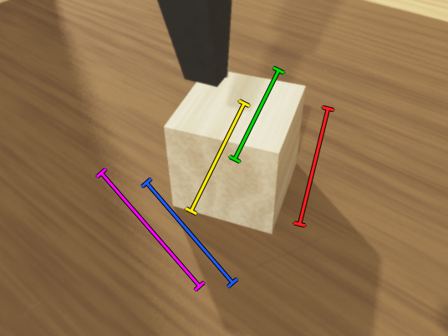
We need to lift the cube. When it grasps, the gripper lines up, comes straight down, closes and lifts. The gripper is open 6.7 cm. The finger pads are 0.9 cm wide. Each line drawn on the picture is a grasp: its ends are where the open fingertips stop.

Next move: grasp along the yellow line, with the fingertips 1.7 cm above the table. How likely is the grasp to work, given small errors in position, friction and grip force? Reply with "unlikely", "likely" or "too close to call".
likely
